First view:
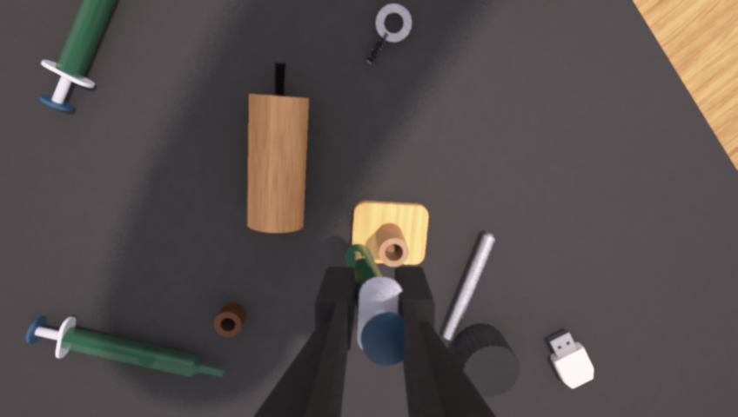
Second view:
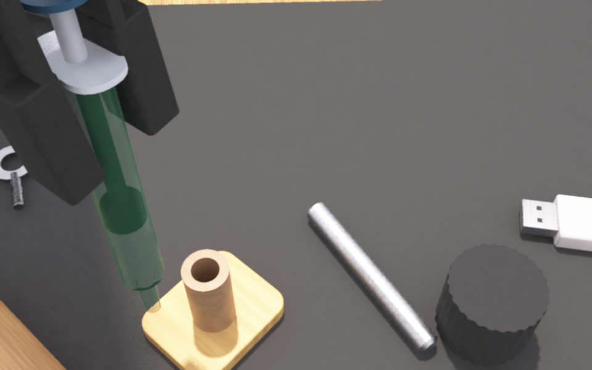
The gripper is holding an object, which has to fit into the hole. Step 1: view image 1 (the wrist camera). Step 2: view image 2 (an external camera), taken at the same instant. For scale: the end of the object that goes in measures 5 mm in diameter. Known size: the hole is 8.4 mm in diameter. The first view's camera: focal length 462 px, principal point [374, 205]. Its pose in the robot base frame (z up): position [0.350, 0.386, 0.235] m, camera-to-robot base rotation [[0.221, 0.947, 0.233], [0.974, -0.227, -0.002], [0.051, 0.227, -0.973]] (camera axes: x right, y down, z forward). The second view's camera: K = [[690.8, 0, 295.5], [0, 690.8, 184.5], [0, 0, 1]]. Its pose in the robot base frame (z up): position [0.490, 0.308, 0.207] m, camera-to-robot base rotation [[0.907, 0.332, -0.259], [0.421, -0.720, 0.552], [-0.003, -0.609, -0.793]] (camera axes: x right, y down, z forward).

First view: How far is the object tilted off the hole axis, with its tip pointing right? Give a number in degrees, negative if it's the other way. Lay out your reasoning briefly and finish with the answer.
Tip at [355, 248]
50 mm back along its center line: [366, 280]
If it were straight, that would be at [356, 293]
The difference has a component of 12.3 px right
At about 2.84 px/mm, that's 12.3 / 2.84 = 4.3 mm
Its tail end leans asin(4.3 / 50) = 5° that way, so its tip points left
Final answer: -5
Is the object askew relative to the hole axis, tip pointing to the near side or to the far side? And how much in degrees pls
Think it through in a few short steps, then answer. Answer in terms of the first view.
If it were straight, the object would be seen about 18° from end-on
It's seen about 14° from end-on
Its tail end leans 18 - 14 = 4° to the near side, so its tip points to the far side
Final answer: far side, 4°
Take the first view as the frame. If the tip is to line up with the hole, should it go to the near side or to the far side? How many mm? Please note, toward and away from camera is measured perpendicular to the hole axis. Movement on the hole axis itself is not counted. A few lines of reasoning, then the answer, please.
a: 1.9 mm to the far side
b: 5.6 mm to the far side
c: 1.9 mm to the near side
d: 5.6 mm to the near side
The first view: tip at [355, 248], hole at [394, 252]
The second view: tip at [153, 307], hole at [205, 269]
Let g be the gap along the axis, d the offset away from the first view's camera, and s the offset to the right in the first view
s ≈ -17.4 mm
In the first view it looks -6.7 mm out along the axis: 0.34 g + 0.93 d + 0.11 s = -6.7
In the second view it looks -6.9 mm out along the axis: 0.52 g - 0.59 d + 0.62 s = -6.9
Solving: g = 1.2 mm, d = -5.6 mm
Final answer: b
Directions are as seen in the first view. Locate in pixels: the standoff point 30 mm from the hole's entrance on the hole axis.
[400, 277]
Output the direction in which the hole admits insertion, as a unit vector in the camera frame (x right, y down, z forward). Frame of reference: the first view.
[-0.05, -0.23, 0.97]
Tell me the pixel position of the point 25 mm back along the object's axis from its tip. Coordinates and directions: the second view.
[136, 250]
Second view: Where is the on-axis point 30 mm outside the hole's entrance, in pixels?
[192, 209]
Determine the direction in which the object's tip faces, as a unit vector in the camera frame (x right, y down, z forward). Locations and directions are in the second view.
[0.03, 0.69, 0.72]
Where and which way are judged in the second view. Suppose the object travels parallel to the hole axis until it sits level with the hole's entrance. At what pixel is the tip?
[154, 309]
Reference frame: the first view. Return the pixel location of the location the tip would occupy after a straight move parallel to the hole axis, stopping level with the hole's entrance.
[355, 247]
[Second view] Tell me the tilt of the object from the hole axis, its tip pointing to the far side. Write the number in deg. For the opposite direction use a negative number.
-7
